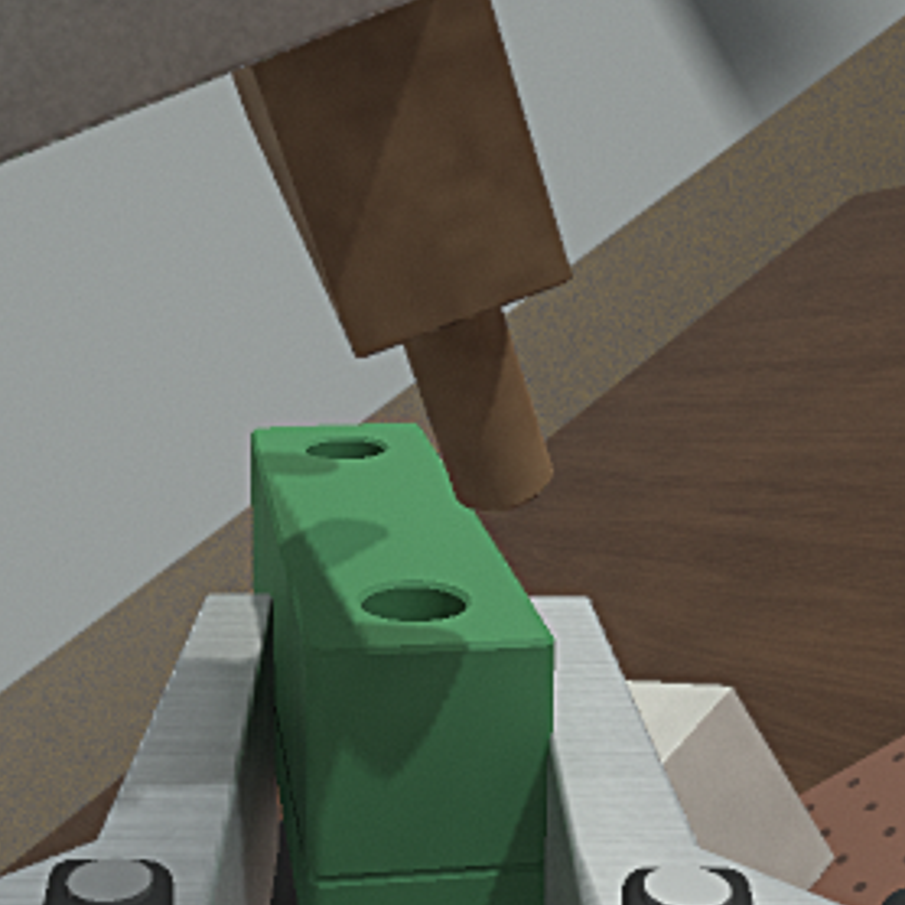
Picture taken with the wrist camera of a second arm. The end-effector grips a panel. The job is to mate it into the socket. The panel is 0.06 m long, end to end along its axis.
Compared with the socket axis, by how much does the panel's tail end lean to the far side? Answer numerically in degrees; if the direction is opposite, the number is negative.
-12

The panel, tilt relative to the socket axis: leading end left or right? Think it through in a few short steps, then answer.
Leading end at x=438, y=370
20 mm back along its center line: x=355, y=124
If it were straight, that would be at x=440, y=100
The difference has a component of 84.7 px left
At about 14.09 px/mm, that's 84.7 / 14.09 = 6.0 mm
Its tail end leans asin(6.0 / 20) = 17° that way, so its leading end points right
Final answer: right

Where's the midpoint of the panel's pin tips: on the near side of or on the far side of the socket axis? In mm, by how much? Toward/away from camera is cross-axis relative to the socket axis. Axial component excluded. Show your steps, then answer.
Leading end at x=438, y=370, socket at x=374, y=512
Gap along the axis ≈ 15.1 mm
Pushed straight in, it lands at x=437, y=563
Its miss has a component of 50.3 px to the near side
Scale that way ≈ 4.08 px/mm
Offset = 50.3 / 4.08 = 12.3 mm
Final answer: 12.3 mm to the near side

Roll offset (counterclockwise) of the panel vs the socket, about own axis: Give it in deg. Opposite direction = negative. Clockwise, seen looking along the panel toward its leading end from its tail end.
1
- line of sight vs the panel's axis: 65°
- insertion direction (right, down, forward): [0.01, 0.98, 0.20]
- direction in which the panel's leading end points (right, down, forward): [0.31, 0.87, 0.37]
